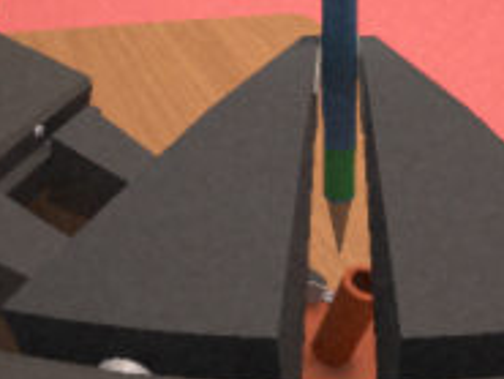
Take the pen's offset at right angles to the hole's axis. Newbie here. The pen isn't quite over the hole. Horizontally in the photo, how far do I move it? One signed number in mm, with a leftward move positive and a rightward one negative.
-11 mm
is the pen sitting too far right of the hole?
no
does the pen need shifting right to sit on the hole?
yes
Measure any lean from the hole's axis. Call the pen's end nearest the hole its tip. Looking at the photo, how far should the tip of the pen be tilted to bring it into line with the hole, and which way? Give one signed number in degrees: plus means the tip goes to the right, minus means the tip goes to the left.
-17°
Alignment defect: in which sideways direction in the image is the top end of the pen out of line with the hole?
Left
